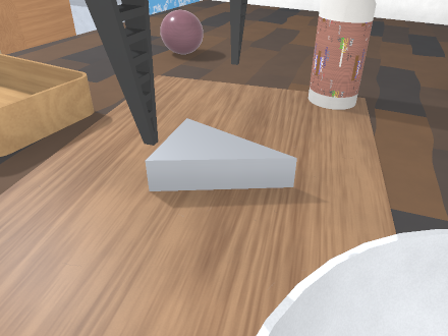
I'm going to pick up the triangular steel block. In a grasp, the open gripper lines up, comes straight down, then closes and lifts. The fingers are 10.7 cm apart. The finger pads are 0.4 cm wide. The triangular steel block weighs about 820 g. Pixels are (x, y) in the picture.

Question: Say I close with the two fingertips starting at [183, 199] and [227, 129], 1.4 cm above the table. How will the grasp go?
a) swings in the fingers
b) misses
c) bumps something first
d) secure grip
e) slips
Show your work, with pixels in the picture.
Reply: Way in: clear.
The fingers overlap it by 1.3 cm from their tips.
Width at the pads: 5.1 cm
Once gripped, the pads press on it about 20° from head-on.
Weight: about 820 g
Center of mass: [209, 158], 0.0 cm horizontally from the middle of where it's gripped
The pads can hold that.
Answer: d
